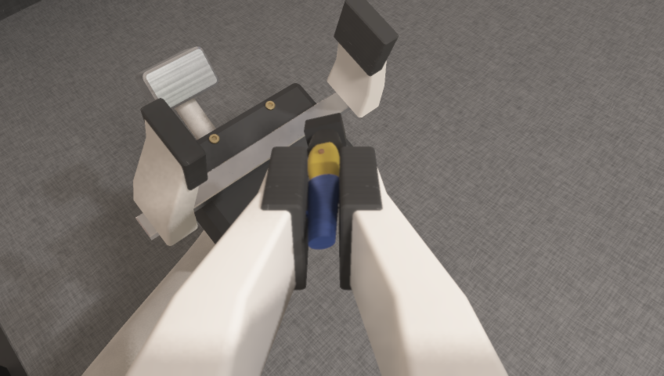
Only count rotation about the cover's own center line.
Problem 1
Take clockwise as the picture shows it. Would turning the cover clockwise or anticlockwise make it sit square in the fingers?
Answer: clockwise
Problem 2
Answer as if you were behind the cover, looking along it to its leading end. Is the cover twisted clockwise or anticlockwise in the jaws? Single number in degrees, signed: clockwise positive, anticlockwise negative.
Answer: -13
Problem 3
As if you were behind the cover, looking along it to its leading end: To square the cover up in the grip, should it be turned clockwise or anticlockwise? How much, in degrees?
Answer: clockwise, 13 degrees
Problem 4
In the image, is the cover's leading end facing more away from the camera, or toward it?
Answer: away
